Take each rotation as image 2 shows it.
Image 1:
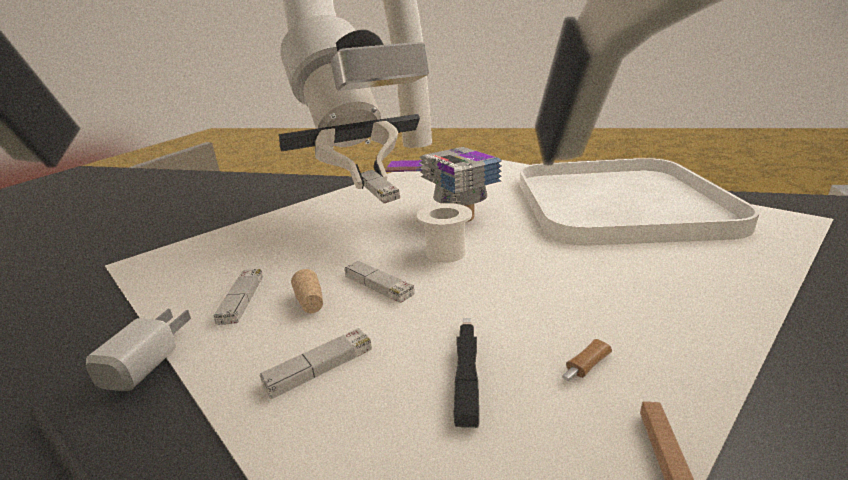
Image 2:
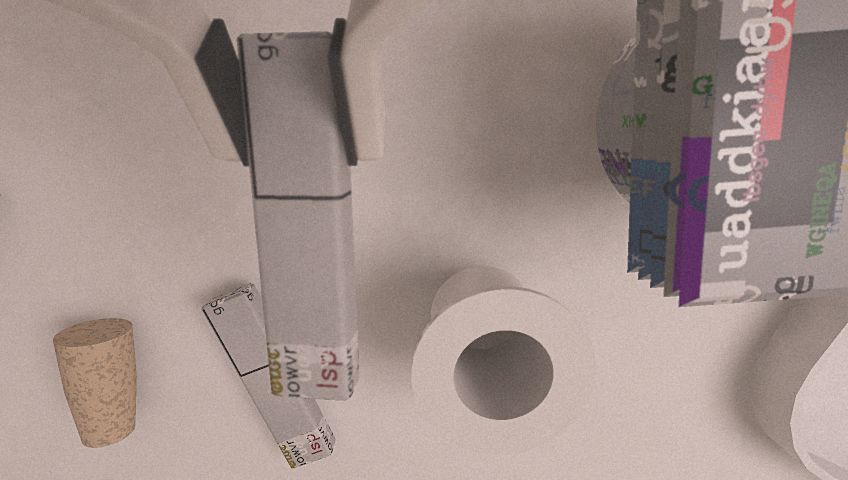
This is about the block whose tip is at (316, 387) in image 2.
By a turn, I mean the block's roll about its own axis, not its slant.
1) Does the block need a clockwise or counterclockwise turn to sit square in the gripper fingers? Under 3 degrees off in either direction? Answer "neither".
Counterclockwise

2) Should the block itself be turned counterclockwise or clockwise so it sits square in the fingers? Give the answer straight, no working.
Counterclockwise
